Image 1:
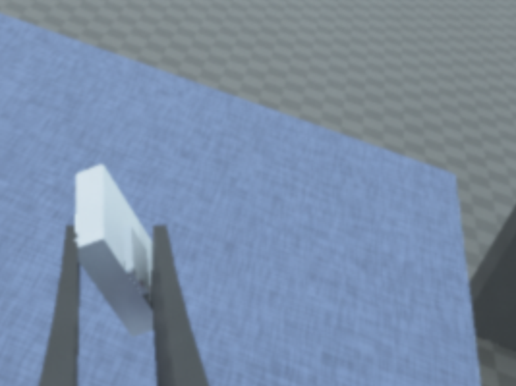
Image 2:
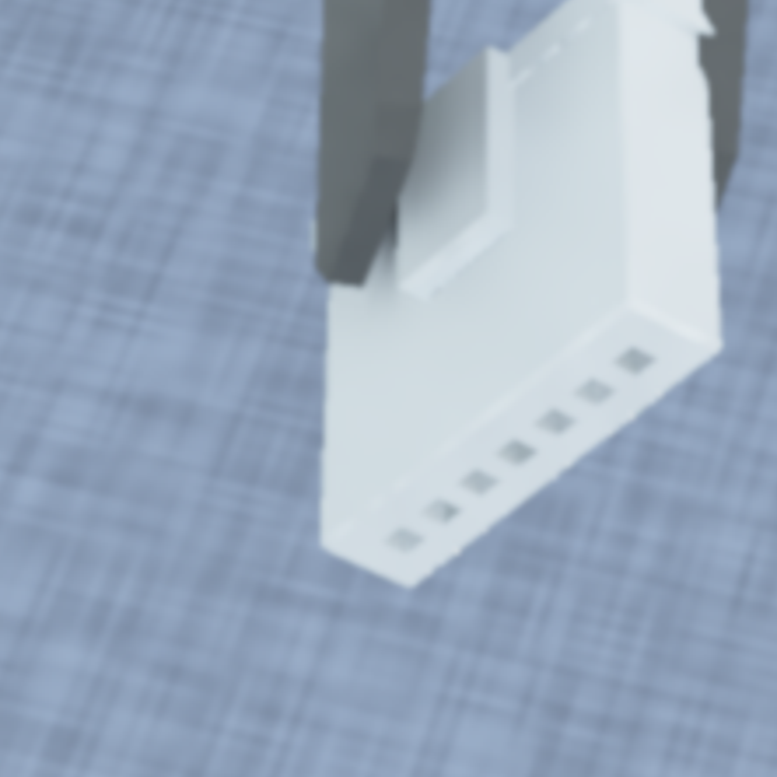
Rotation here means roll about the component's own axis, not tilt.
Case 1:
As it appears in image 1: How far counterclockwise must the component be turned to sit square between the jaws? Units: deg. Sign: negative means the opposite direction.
-26
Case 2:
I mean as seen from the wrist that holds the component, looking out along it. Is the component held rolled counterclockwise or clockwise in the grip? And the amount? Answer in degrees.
Counterclockwise, 26°
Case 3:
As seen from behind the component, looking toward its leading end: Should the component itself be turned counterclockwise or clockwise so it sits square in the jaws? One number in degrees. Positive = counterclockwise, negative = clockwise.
-26
